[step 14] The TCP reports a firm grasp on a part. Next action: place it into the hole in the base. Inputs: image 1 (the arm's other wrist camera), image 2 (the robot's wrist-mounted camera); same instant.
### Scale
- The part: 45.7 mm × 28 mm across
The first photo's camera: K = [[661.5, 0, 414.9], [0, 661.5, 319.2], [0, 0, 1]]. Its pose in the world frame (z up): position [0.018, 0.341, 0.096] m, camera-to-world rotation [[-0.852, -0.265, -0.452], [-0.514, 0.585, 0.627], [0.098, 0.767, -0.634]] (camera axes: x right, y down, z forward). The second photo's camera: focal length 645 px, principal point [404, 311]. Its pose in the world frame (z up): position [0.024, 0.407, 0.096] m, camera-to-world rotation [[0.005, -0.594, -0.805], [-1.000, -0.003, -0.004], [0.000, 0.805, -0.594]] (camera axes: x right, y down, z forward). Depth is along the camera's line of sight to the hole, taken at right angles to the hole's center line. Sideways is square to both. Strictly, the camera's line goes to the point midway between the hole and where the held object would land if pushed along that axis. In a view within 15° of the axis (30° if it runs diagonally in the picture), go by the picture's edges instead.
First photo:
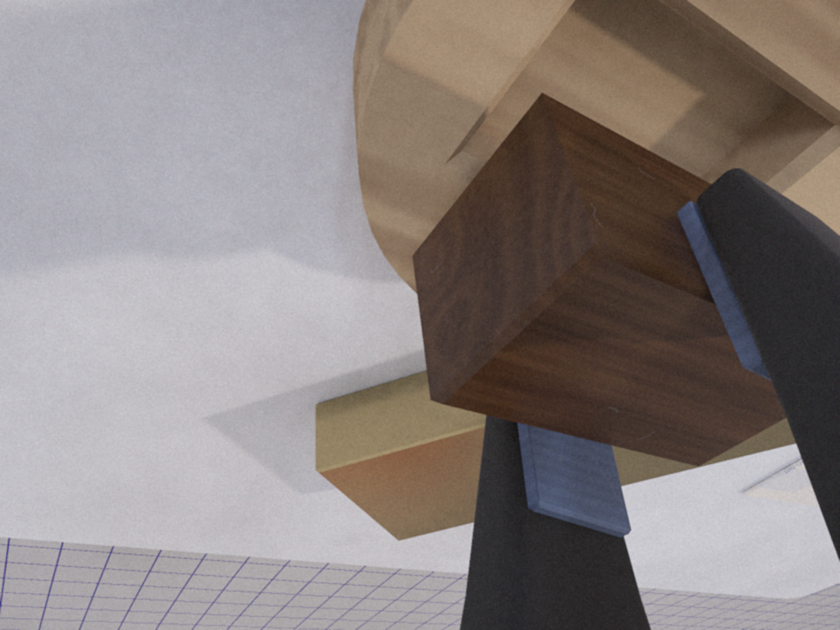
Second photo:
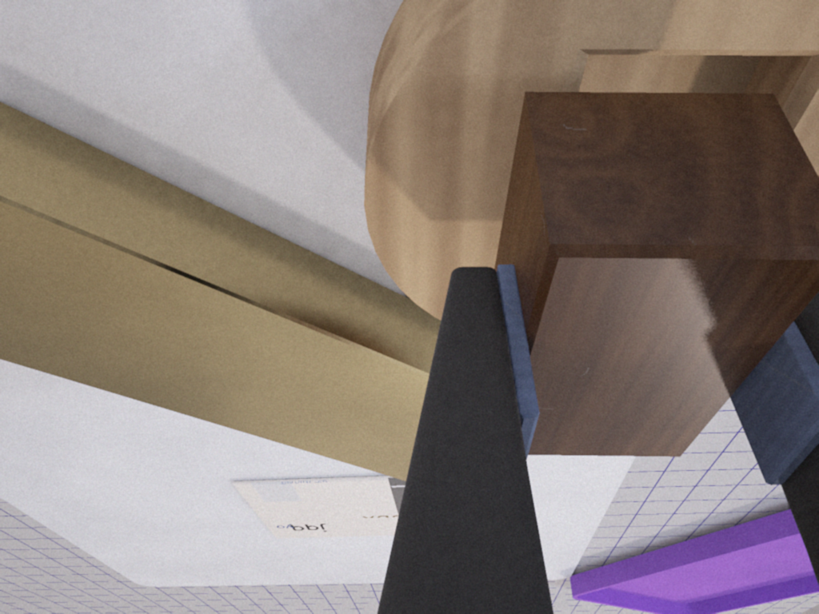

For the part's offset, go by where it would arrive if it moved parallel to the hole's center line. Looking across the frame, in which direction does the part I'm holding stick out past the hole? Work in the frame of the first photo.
To the left.
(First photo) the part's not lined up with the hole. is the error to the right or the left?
to the left
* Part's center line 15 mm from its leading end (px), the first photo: [635, 320]
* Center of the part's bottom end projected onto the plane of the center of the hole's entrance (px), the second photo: [586, 177]
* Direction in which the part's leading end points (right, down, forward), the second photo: [0.01, -0.81, 0.59]
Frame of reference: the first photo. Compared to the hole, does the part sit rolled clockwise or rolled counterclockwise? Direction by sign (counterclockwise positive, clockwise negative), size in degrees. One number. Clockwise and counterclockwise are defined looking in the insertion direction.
0
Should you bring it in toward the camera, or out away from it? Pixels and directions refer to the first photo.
In toward the camera
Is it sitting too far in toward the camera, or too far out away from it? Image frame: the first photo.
Too far out away from it
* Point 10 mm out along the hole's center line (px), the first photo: [680, 191]
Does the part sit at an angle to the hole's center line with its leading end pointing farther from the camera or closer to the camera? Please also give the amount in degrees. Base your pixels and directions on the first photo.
0°
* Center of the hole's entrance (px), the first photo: [655, 146]
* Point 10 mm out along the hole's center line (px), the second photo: [663, 245]
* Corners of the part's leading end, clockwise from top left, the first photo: [541, 97], [779, 225], [644, 330], [420, 248]
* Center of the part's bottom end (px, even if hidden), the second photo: [598, 227]
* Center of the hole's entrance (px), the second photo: [647, 198]
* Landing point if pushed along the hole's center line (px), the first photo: [583, 188]
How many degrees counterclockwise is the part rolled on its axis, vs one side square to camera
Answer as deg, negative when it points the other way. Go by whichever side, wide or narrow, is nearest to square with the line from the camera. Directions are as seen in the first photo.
+32
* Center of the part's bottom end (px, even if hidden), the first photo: [603, 236]
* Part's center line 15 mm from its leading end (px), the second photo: [618, 312]
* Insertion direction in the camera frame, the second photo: [0.00, -0.80, 0.59]
